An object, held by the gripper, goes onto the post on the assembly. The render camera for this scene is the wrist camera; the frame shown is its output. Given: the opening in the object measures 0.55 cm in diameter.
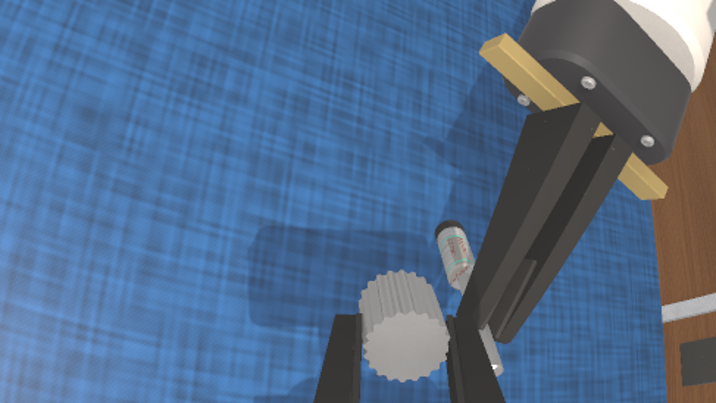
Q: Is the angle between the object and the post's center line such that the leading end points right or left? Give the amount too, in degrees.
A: left, 3°
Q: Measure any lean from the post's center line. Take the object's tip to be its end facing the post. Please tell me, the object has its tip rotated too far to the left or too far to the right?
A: Too far to the left.
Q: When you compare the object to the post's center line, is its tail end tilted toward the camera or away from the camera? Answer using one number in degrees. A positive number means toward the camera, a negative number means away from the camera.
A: 7
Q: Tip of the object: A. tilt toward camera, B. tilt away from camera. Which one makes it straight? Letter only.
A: A
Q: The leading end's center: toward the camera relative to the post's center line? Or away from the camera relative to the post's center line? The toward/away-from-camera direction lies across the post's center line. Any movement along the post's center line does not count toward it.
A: toward
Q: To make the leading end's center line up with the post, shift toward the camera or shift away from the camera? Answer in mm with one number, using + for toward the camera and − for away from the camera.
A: -35.1
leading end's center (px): [397, 303]
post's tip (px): [495, 372]
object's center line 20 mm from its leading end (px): [406, 346]
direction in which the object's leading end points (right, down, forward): [-0.13, -0.13, 0.98]
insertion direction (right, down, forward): [-0.11, -0.25, 0.96]
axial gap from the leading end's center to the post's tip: 1.4 mm
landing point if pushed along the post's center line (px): [397, 300]
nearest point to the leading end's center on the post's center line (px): [496, 375]
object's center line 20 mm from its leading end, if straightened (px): [405, 354]
